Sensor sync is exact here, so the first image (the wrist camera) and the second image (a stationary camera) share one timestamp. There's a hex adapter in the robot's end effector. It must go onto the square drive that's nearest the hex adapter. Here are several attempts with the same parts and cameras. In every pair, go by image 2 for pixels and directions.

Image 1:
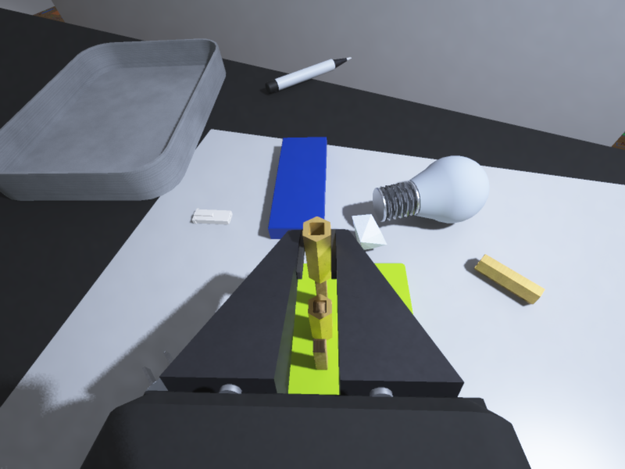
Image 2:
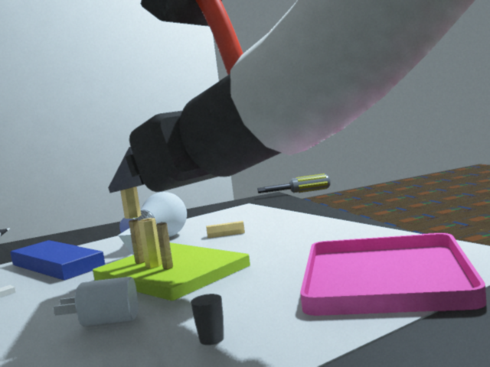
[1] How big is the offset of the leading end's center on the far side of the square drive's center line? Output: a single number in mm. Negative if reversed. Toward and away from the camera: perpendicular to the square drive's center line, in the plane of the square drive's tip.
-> 0
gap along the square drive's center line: 2 mm

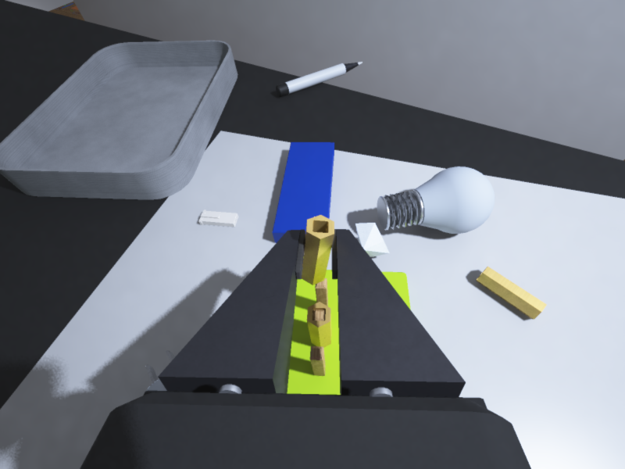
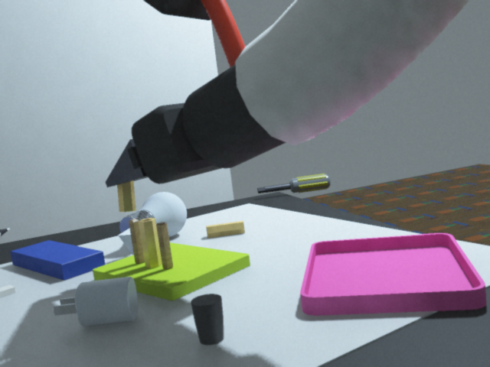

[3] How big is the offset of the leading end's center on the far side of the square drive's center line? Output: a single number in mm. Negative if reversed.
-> -2
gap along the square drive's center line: 8 mm
